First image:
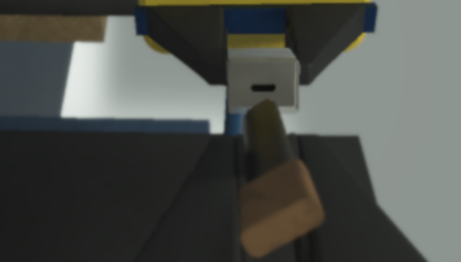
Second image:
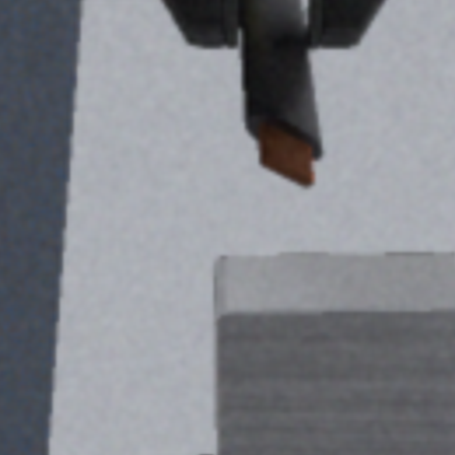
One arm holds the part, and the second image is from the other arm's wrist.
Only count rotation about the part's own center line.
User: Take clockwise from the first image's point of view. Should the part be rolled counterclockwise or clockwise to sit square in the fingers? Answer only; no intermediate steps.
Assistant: Clockwise

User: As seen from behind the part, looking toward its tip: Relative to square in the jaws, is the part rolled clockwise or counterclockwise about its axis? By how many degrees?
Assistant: 31° counterclockwise

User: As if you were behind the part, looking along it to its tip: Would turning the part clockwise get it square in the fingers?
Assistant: Yes
